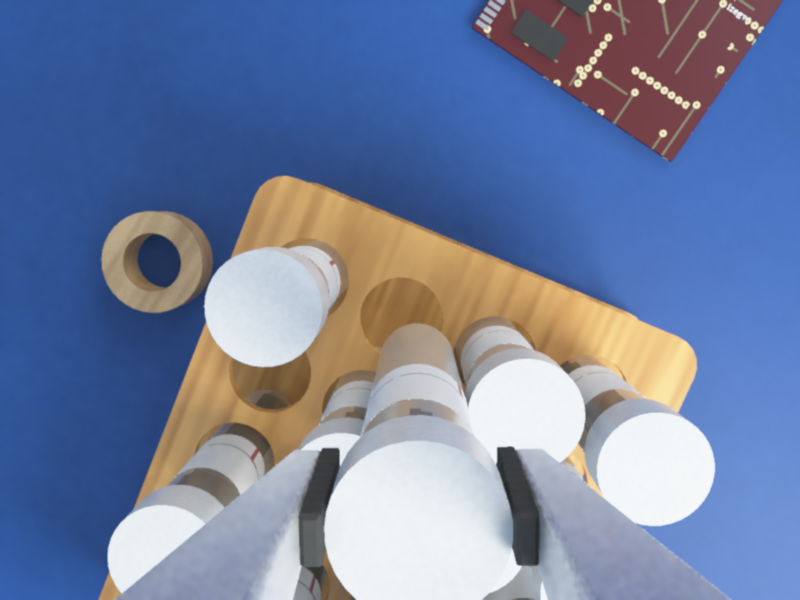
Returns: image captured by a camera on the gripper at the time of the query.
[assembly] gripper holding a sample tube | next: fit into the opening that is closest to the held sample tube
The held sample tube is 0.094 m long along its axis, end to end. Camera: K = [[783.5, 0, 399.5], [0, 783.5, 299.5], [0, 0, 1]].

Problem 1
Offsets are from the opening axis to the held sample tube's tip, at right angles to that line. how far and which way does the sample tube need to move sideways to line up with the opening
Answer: 4 mm left
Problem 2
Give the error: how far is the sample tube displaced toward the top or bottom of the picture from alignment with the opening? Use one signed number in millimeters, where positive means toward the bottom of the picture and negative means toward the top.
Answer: +8 mm
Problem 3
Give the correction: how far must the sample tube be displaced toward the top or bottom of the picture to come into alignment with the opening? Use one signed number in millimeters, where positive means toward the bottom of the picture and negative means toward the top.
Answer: -8 mm
